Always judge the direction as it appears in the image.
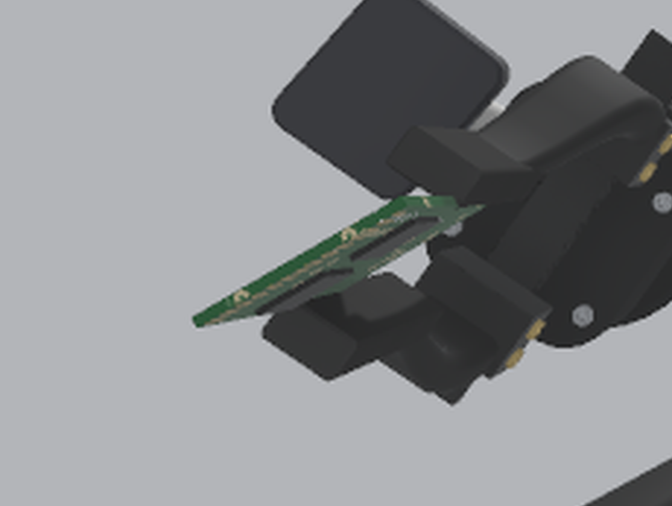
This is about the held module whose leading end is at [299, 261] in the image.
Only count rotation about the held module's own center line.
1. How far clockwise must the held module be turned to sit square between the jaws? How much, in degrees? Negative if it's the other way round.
-24
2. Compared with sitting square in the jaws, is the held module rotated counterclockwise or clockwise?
clockwise
